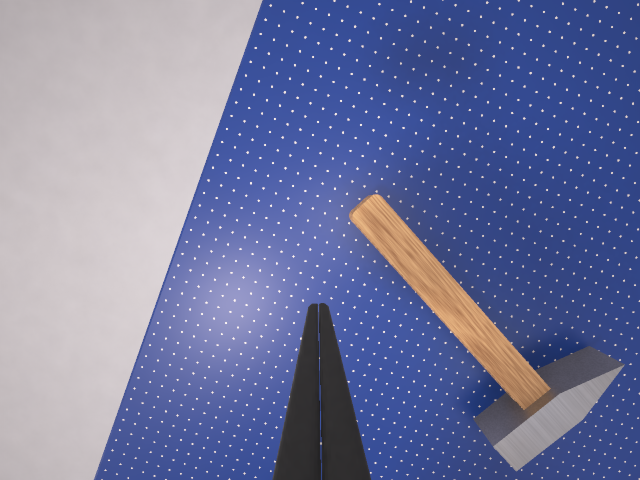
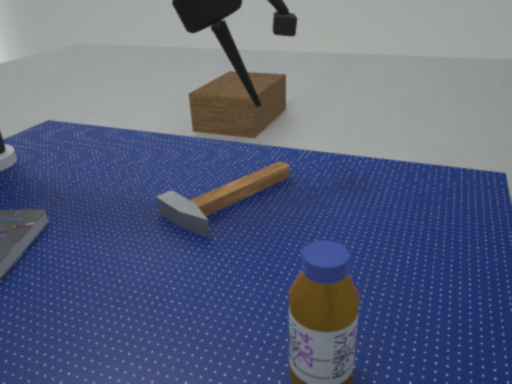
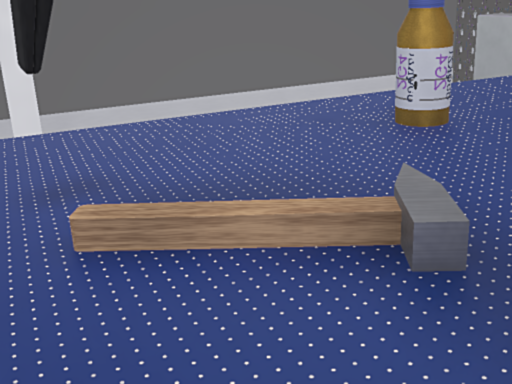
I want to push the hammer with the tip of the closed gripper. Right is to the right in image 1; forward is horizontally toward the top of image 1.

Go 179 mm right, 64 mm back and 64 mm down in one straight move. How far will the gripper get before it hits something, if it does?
All the way
